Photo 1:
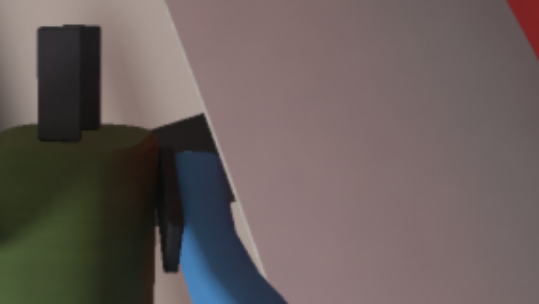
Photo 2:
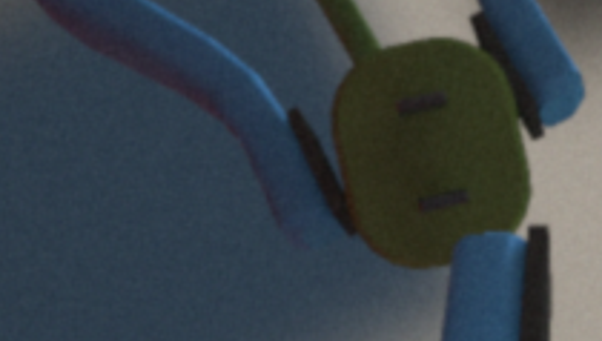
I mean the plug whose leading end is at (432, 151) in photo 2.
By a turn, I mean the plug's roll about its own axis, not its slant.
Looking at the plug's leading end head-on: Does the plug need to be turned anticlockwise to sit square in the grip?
yes

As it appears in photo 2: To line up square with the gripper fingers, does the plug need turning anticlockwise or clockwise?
anticlockwise
